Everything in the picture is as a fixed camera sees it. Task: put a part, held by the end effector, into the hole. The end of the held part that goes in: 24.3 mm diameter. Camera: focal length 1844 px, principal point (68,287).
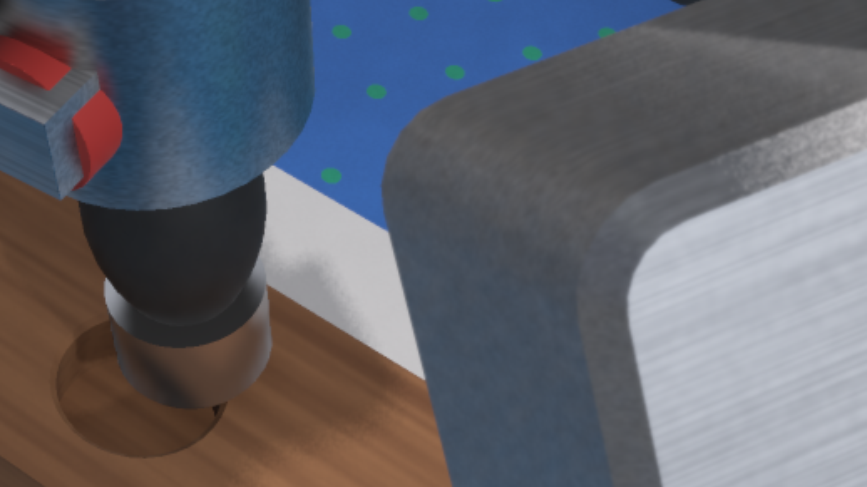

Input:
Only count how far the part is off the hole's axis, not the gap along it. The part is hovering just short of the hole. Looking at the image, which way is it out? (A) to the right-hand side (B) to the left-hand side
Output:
A
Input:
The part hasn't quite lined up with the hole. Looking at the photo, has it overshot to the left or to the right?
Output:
It has overshot to the right.
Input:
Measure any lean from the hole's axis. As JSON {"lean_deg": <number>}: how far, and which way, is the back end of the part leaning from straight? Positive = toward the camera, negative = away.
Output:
{"lean_deg": -2.0}
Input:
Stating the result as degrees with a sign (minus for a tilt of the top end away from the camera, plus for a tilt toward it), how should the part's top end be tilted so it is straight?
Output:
+2.0°
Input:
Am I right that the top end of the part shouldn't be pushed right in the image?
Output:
No
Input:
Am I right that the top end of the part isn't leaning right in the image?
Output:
Yes
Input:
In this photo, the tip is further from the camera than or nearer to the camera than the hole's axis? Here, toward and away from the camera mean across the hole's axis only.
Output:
Further
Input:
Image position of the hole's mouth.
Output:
(139,380)
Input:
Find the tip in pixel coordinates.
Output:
(194,348)
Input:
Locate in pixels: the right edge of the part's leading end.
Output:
(268,349)
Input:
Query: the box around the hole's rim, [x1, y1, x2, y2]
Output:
[56, 312, 223, 452]
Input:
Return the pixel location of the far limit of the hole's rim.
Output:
(147,313)
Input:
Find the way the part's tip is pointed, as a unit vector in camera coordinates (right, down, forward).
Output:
[0.14, 0.63, 0.77]
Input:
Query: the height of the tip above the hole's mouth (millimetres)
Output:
3.4 mm
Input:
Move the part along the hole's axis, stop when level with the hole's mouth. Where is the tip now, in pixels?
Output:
(192,361)
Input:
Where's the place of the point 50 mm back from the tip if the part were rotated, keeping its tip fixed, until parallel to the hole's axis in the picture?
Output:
(221,139)
